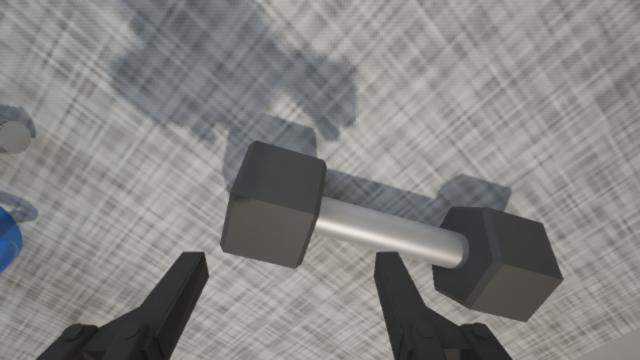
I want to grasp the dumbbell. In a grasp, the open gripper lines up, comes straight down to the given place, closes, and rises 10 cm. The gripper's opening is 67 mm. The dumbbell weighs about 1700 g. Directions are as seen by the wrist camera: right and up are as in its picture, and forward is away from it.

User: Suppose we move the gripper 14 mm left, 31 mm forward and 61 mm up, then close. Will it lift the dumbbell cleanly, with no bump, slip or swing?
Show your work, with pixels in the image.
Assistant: Open fingertips: [205, 127] and [336, 128]
Their height above the table: 36 mm
Way in: clear.
Between the pads: nothing. They close 6 mm to the side of it.
Answer: No.

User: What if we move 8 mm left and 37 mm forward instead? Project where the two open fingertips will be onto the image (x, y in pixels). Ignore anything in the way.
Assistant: [220, 243] and [346, 243]

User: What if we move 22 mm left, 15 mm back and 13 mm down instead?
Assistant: [127, 313] and [320, 313]
